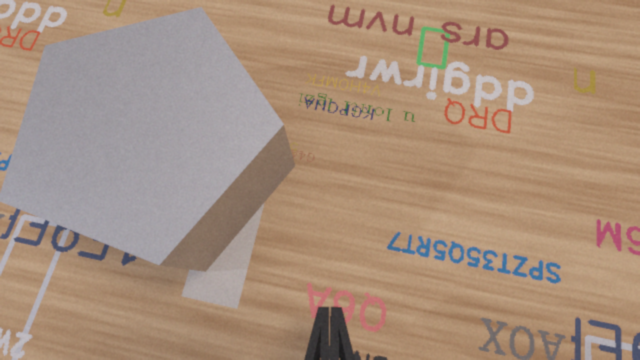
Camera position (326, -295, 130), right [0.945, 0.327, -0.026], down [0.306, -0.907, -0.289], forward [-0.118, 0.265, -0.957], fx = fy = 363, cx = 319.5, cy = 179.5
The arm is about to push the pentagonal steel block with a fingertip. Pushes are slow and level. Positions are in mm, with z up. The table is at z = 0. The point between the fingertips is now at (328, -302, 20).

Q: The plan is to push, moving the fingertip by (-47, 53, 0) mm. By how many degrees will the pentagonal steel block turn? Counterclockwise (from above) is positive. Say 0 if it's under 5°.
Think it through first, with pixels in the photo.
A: The push goes from (329, 319) to (247, 112).
In the photo, it goes mostly up.
The center of mass is at (165, 144).
The push's line passes right of the center of mass.
Pushing up, right of the center of mass, turns it counterclockwise.
Answer: 27

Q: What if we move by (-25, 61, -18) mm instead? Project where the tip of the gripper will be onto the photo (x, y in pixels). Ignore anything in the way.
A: (319, 132)

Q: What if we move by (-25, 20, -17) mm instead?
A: (280, 232)

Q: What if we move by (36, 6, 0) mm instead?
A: (458, 343)
